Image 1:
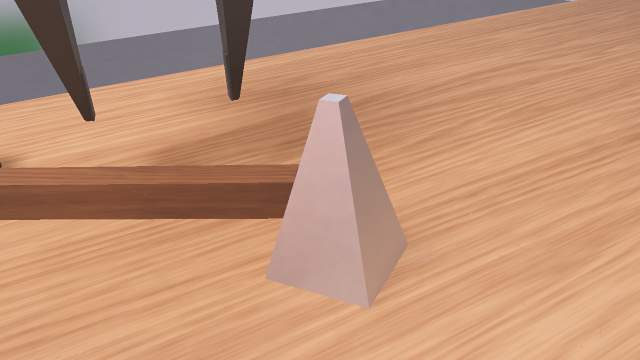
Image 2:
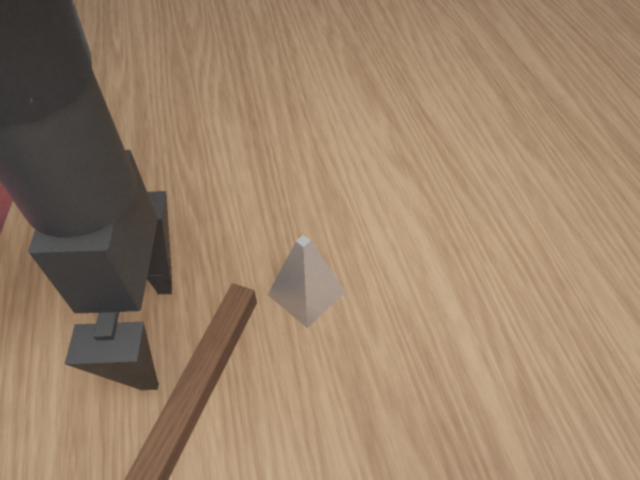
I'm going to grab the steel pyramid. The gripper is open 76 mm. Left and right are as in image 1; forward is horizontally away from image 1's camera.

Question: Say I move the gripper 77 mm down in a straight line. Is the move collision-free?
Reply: No.
